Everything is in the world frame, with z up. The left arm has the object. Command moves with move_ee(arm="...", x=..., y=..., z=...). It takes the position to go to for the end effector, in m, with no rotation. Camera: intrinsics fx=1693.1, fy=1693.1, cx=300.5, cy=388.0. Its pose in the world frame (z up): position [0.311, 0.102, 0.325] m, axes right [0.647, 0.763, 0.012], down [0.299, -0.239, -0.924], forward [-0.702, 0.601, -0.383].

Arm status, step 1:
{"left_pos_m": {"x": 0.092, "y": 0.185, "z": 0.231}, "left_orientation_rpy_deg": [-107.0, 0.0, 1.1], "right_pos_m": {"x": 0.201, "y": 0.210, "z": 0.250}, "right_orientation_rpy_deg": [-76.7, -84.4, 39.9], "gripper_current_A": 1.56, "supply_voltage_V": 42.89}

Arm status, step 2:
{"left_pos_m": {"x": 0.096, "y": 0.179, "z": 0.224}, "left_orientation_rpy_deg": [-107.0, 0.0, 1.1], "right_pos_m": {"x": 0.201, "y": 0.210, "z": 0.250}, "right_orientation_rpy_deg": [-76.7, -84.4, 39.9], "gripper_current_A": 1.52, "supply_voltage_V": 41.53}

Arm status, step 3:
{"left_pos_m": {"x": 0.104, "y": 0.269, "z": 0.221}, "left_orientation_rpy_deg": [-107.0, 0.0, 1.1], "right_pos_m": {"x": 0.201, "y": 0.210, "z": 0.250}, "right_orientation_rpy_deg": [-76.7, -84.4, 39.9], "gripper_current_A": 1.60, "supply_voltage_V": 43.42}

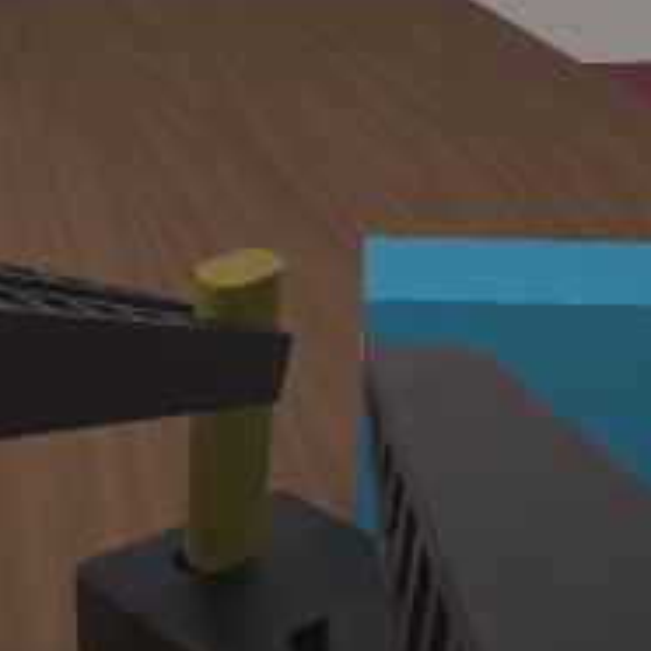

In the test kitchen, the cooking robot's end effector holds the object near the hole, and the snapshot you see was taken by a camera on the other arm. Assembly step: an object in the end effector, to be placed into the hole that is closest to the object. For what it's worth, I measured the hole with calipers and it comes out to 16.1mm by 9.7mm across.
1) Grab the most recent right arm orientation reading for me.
[-76.7, -84.4, 39.9]
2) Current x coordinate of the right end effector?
0.201 m
